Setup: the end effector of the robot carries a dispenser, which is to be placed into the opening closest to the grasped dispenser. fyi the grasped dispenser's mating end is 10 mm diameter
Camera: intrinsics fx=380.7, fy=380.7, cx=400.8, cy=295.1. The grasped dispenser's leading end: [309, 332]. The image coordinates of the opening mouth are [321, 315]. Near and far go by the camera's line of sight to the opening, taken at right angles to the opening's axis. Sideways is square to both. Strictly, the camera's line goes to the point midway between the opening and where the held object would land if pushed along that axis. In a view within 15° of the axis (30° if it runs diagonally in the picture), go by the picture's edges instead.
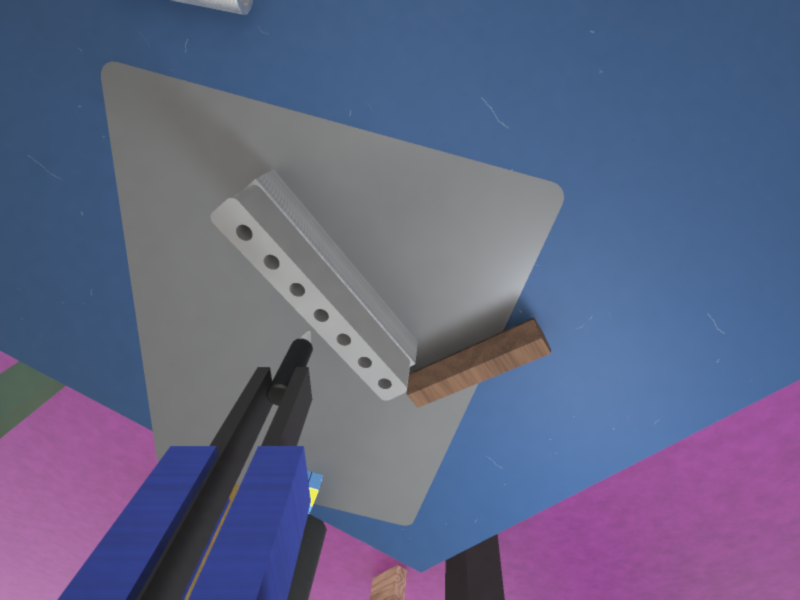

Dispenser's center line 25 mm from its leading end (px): [299, 353]
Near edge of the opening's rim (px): [324, 310]
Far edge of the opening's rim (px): [318, 321]
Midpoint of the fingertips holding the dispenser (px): [286, 382]
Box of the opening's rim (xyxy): [313, 309, 328, 322]
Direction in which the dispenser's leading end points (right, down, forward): [0.00, -0.39, 0.92]
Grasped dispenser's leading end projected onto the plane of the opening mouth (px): [321, 310]
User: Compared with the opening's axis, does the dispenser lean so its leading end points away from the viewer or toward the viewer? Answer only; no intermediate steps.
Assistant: Away
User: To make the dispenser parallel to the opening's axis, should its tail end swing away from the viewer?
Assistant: Yes
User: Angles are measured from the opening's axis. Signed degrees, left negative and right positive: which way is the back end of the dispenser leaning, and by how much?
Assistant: +2°
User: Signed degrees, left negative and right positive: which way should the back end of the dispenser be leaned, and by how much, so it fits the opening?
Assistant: -2°
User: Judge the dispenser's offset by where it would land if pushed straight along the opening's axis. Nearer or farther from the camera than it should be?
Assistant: nearer
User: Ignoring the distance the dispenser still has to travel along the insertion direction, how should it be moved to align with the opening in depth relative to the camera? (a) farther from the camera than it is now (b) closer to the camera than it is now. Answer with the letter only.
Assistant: a
